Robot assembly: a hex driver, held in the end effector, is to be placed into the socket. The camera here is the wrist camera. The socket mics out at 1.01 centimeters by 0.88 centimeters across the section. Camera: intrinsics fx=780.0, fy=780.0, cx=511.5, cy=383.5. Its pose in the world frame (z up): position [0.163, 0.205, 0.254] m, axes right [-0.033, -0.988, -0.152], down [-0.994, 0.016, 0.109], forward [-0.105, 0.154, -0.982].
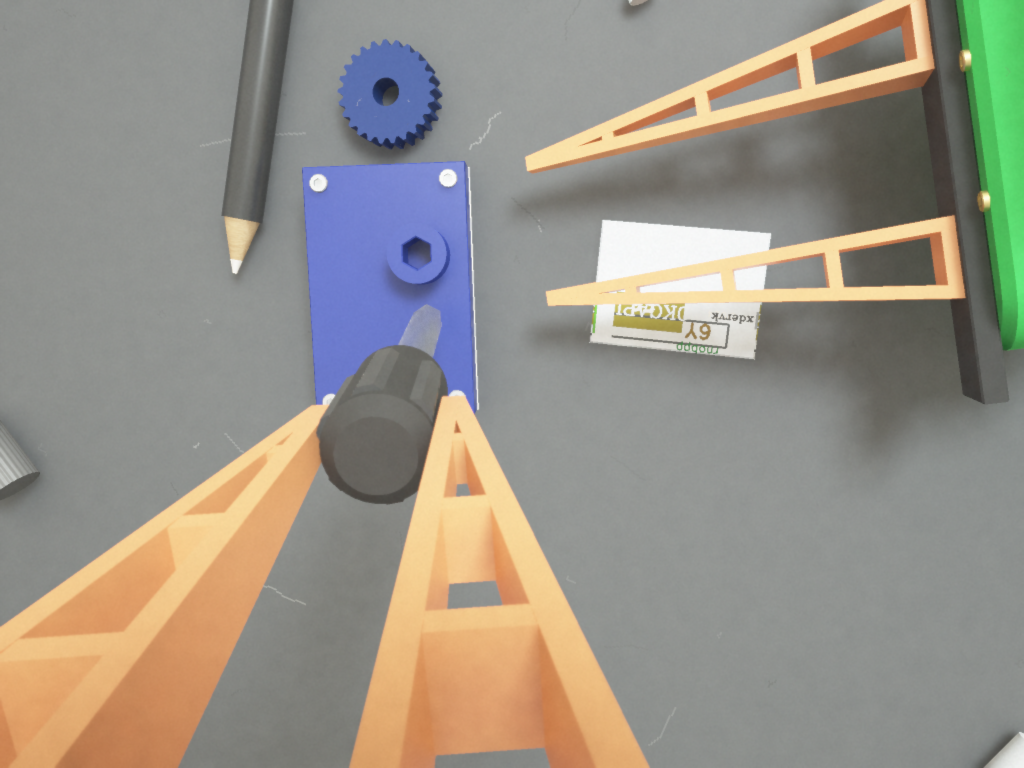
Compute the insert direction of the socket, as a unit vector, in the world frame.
[0.00, 0.13, -0.99]

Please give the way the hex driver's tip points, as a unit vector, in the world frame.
[0.18, 0.17, -0.97]

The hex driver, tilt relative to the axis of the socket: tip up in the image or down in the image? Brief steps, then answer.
Tip at (427, 318)
50 mm back along its center line: (412, 359)
If it were straight, that would be at (400, 323)
The difference has a component of 36.7 px down in the image
At about 4.11 px/mm, that's 36.7 / 4.11 = 8.9 mm
Its rear end leans asin(8.9 / 50) = 10° that way, so its tip points up in the image
Final answer: Up

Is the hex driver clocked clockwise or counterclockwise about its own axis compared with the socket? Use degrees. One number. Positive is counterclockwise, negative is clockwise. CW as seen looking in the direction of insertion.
2

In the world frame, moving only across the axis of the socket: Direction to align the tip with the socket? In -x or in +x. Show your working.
Move right ≈ -4.3 mm, along [-0.03, -0.99, -0.13]
Move down in the image ≈ -20.2 mm, along [-1.00, 0.03, 0.00]
x: -4.3 × -0.03 + -20.2 × -1.0 = 20.3 mm
Final answer: +x

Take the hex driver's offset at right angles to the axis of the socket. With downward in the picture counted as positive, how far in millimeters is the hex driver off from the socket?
+20.2 mm

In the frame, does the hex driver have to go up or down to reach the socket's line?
It has to go up in the frame.

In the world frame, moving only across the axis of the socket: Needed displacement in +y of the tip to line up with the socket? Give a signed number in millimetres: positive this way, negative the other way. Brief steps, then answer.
Move right ≈ -4.3 mm, along [-0.03, -0.99, -0.13]
Move down in the image ≈ -20.2 mm, along [-1.00, 0.03, 0.00]
y: -4.3 × -0.99 + -20.2 × 0.03 = 3.7 mm
Final answer: 3.7

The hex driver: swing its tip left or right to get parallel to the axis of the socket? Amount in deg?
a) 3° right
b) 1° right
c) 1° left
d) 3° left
a

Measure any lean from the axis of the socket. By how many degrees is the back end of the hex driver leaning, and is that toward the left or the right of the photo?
3°, toward the right.

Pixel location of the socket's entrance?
(416, 253)

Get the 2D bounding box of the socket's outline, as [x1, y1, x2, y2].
[402, 237, 430, 268]

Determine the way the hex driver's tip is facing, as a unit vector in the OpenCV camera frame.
[-0.03, -0.28, 0.96]

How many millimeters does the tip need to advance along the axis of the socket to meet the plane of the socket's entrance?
Can't tell exactly when looking along the axis: roughly 0 to 24 mm. A side view would settle it.

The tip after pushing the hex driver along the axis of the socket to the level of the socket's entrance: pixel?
(430, 318)

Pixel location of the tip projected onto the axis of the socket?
(413, 251)

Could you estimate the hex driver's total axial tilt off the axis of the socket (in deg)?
11°
